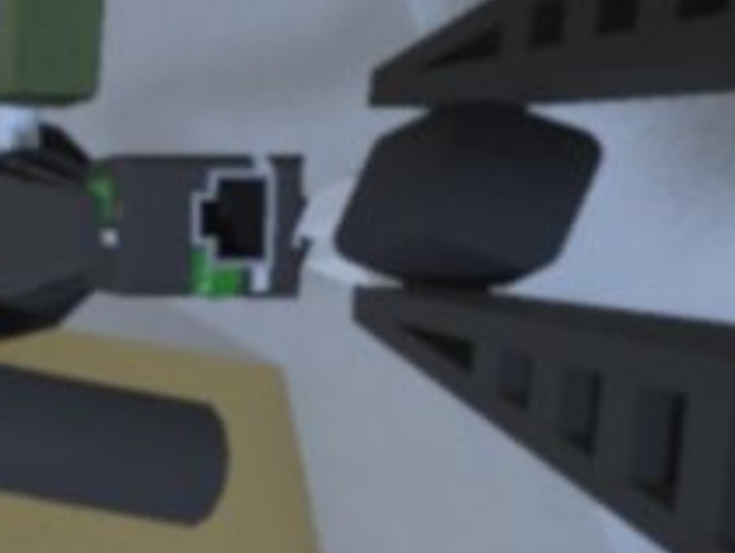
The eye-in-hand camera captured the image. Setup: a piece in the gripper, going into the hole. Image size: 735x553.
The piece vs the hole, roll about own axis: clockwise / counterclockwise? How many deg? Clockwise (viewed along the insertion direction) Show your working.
Across its leading end, its midline runs from [331, 277] to [372, 185]
Matched to the hole, that would run from [353, 281] to [350, 181]
So it's rolled about 23° clockwise
Final answer: Clockwise, 23°
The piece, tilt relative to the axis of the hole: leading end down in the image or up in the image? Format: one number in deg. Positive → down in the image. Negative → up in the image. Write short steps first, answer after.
Leading end at [352, 231]
30 mm back along its center line: [497, 187]
If it were straight, that would be at [532, 233]
The difference has a component of 46.2 px up in the image
At about 11.68 px/mm, that's 46.2 / 11.68 = 4.0 mm
Its rear end leans asin(4.0 / 30) = 8° that way, so its leading end points down in the image
Final answer: 8
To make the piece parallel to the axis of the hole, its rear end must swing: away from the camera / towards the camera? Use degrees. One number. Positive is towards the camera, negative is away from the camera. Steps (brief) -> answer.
If it were straight, the piece would be seen about 26° from end-on
It's seen about 22° from end-on
Its rear end leans 26 - 22 = 4° towards the camera, so its leading end points away from the camera
Final answer: -4
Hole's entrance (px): [240, 218]
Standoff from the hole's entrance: 29.4 mm
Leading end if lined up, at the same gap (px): [342, 217]
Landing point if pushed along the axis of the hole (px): [248, 230]
